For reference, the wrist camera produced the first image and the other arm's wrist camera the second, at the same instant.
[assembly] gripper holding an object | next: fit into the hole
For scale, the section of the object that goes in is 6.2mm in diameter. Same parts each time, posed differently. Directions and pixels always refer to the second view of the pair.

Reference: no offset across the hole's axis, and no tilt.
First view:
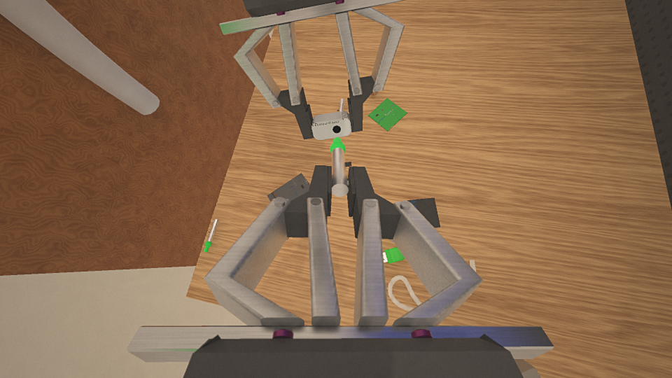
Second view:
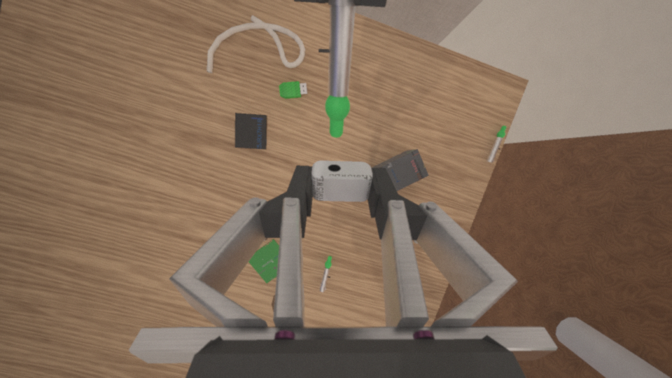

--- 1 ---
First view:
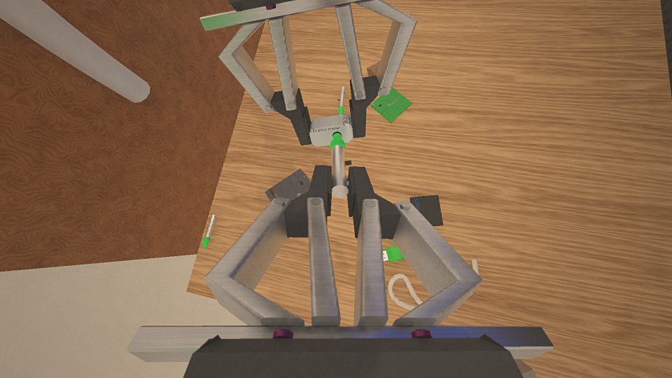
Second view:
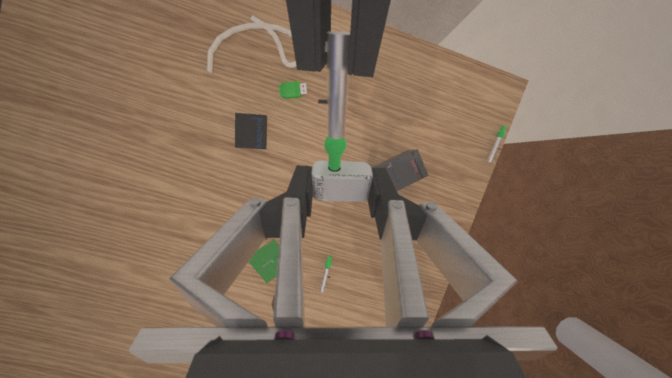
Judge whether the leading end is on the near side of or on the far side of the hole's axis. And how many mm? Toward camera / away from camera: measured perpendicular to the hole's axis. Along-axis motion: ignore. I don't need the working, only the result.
0.1 mm to the far side

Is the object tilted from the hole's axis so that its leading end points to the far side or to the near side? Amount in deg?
0 degrees

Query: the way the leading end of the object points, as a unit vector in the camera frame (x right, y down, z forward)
[-0.04, 0.76, 0.65]

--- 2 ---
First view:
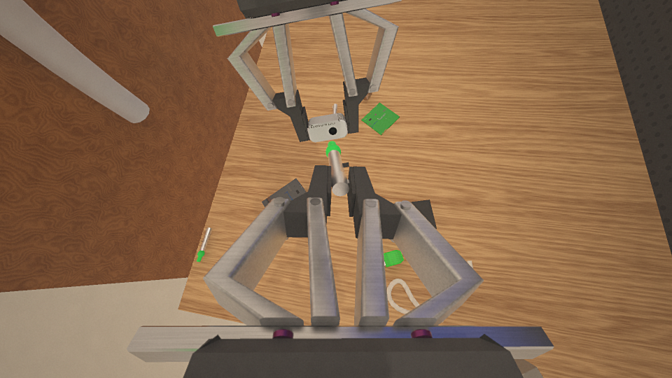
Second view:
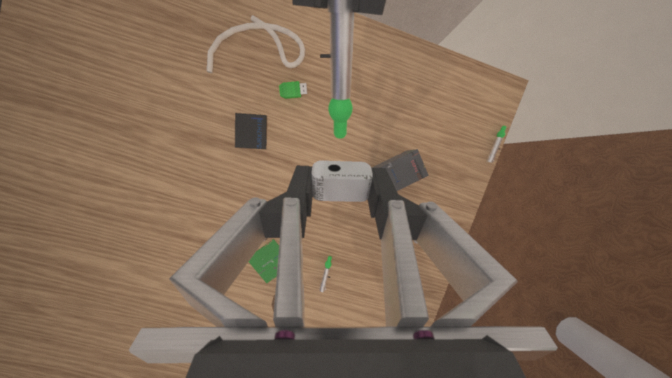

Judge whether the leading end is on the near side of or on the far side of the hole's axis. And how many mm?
2.5 mm to the far side

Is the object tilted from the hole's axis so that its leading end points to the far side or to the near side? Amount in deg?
2 degrees to the far side

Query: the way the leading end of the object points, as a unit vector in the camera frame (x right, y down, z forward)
[0.00, 0.74, 0.67]

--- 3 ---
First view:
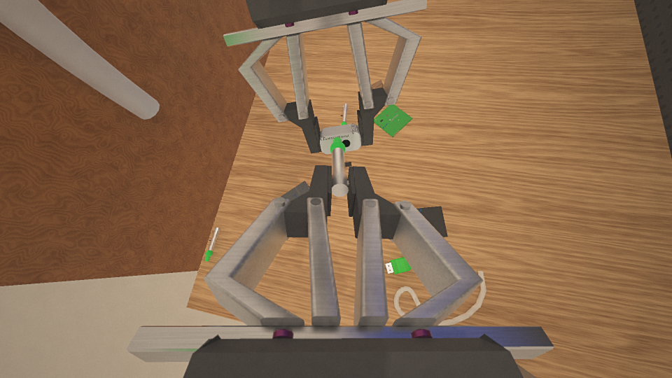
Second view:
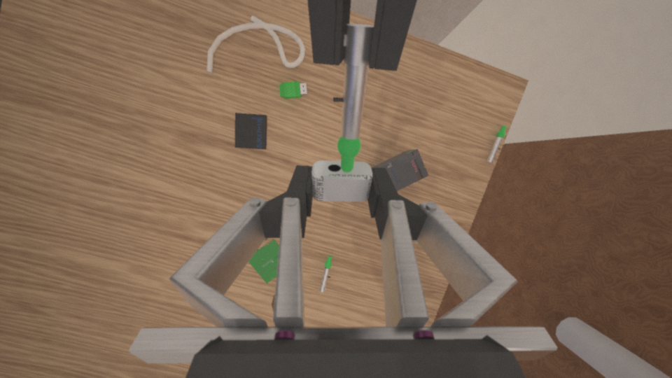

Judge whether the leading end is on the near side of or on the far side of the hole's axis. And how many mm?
4.8 mm to the near side

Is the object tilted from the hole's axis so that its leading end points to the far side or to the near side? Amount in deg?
0 degrees

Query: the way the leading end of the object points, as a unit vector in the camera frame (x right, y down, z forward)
[-0.05, 0.76, 0.65]

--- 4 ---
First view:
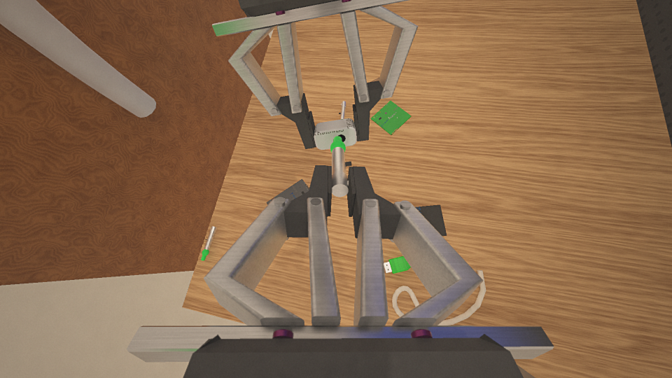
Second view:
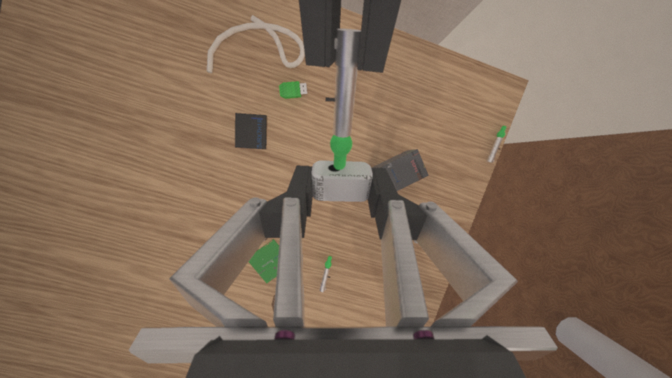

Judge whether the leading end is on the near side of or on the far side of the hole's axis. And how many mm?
0.6 mm to the near side

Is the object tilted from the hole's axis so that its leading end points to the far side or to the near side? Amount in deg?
1 degree to the near side

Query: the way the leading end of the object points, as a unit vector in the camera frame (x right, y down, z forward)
[-0.05, 0.77, 0.63]
